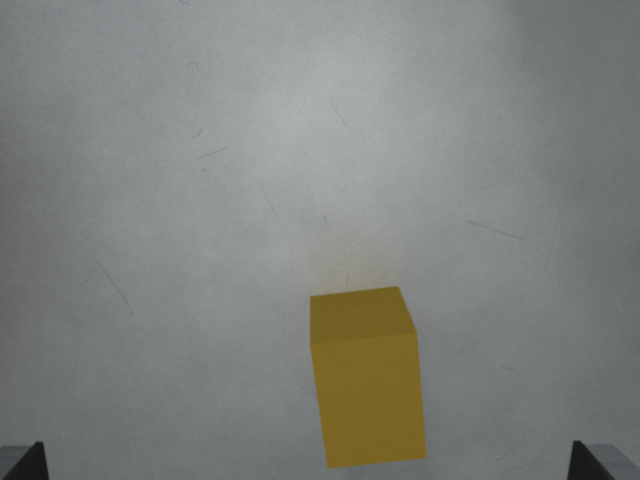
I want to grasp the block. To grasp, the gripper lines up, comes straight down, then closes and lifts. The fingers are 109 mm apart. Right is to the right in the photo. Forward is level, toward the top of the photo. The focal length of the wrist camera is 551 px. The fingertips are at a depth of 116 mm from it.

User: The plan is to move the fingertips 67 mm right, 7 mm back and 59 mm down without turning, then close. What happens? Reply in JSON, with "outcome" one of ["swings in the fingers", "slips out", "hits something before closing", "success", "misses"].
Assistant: {"outcome": "hits something before closing"}

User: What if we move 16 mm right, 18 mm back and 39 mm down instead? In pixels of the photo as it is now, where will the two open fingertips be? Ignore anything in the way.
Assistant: (176, 429) and (554, 428)

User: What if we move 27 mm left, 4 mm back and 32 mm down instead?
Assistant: (5, 402) and (413, 402)

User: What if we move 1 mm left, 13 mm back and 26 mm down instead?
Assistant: (98, 445) and (514, 443)

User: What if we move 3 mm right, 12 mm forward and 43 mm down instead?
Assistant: (126, 328) and (516, 329)
